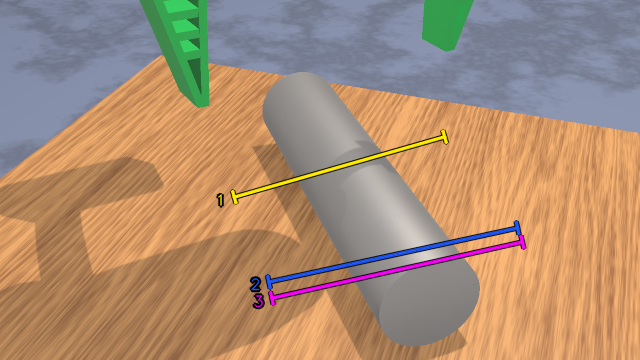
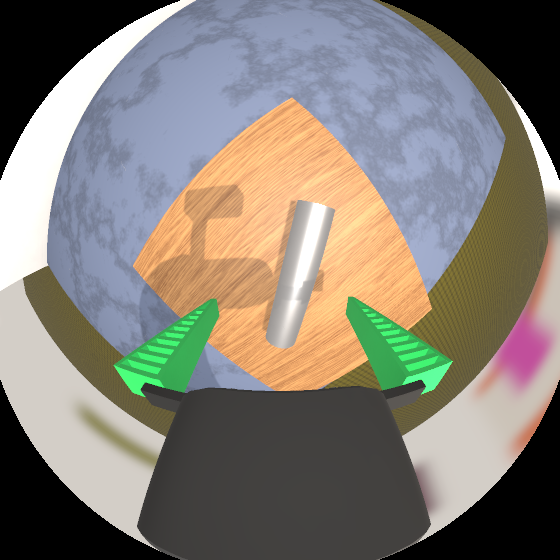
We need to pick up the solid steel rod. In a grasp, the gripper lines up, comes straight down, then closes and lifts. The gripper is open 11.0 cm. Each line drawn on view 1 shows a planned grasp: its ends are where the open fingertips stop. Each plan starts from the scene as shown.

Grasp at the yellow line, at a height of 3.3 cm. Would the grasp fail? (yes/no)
yes

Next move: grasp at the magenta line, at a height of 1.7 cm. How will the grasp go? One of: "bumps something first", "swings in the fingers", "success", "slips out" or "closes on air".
swings in the fingers
